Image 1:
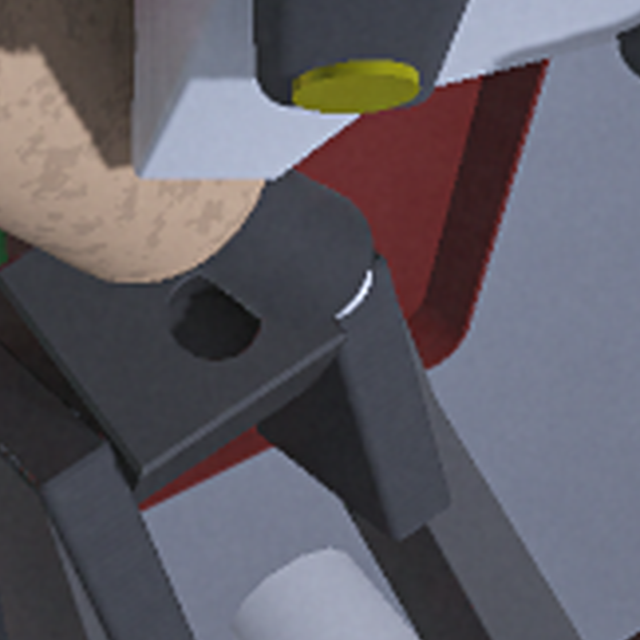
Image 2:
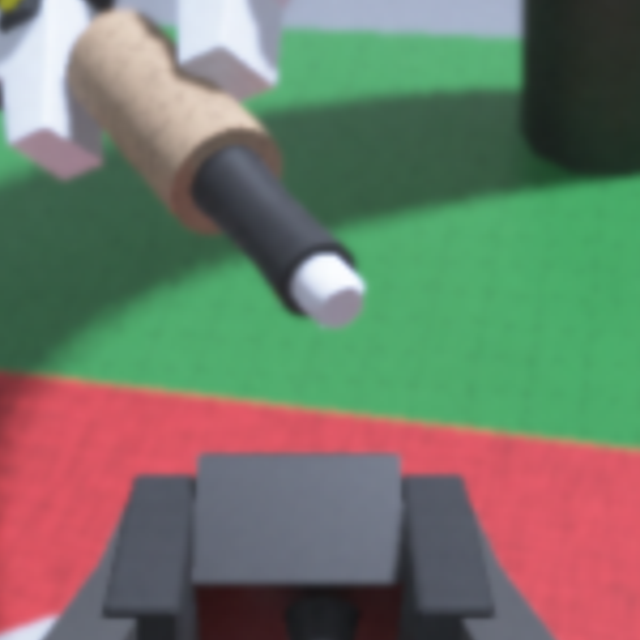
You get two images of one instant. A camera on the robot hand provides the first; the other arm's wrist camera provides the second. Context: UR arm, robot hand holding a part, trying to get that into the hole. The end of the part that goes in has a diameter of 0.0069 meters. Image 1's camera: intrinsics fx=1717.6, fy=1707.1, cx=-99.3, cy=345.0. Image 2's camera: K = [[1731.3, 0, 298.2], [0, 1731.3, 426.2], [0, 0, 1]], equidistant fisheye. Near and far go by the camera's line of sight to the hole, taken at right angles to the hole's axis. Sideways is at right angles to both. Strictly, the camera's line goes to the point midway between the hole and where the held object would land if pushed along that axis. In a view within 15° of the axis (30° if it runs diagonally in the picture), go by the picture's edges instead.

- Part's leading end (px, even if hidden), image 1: [331, 277]
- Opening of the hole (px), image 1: [213, 314]
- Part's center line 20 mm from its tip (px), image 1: [218, 203]
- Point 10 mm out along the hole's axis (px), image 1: [231, 276]
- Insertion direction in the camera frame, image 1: [0.03, 0.30, 0.95]
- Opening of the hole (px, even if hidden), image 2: [320, 485]
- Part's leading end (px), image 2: [341, 307]
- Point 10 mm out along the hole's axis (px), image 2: [320, 409]
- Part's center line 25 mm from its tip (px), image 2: [245, 201]
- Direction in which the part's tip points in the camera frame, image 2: [0.47, 0.58, -0.66]
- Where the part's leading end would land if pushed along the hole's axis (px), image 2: [344, 458]
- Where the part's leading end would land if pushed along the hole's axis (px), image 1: [281, 355]

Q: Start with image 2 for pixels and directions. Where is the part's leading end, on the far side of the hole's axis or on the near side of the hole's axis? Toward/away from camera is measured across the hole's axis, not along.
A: Near side

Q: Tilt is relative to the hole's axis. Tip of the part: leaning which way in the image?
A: Right

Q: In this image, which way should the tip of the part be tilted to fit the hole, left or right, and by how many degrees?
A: Left, 28 degrees

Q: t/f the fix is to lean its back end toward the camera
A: true

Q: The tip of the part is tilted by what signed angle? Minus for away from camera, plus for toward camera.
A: +18°

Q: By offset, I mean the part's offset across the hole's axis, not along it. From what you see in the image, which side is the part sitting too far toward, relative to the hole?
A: The right

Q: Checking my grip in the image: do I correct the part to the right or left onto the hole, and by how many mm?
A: Left, 2.7 mm

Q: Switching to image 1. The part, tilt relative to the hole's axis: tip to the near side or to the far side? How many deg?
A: 20° to the far side

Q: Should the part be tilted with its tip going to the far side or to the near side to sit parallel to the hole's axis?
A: Near side

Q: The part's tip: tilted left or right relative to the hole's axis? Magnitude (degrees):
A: 27° right

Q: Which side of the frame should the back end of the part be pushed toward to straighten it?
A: Right
